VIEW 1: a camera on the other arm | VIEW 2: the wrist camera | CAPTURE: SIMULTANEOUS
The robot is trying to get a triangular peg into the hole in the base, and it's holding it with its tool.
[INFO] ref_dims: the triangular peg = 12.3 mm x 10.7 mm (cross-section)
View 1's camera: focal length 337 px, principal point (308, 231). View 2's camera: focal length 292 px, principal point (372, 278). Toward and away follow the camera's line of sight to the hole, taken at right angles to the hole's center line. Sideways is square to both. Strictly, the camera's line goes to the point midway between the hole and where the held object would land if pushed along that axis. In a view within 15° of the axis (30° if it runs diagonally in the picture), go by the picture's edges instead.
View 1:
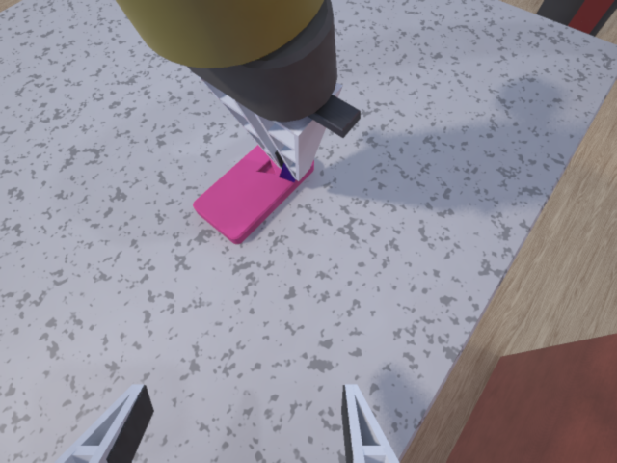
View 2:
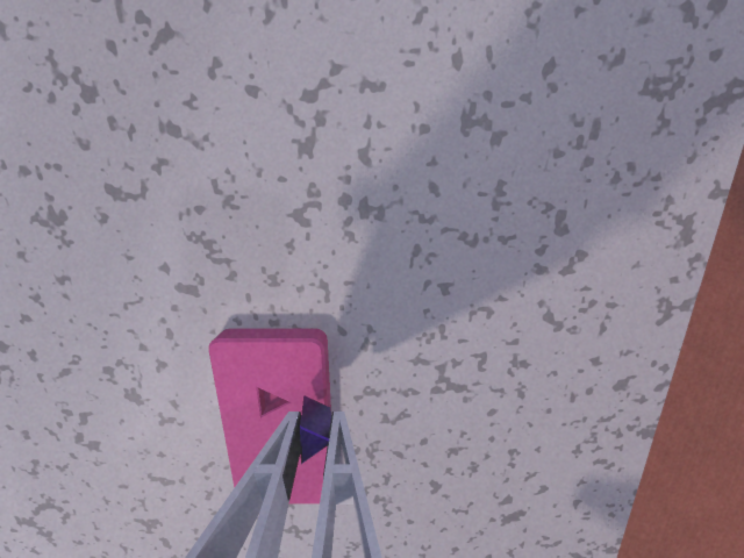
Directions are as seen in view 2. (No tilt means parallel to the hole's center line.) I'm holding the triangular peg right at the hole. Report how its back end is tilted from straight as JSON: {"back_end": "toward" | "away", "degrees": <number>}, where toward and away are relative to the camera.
{"back_end": "toward", "degrees": 20}
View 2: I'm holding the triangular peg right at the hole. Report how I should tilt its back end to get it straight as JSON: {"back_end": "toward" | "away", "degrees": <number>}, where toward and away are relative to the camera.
{"back_end": "away", "degrees": 20}
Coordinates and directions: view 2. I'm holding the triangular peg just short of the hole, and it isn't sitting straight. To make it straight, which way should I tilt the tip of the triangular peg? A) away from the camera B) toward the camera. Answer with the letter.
B
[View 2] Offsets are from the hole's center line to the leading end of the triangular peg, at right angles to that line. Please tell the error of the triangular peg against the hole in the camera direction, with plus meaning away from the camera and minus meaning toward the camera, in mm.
-8.2 mm
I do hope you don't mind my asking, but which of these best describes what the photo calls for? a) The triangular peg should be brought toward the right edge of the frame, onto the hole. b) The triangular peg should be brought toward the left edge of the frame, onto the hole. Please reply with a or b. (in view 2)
b
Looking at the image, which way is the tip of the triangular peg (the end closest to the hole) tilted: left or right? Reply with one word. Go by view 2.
left
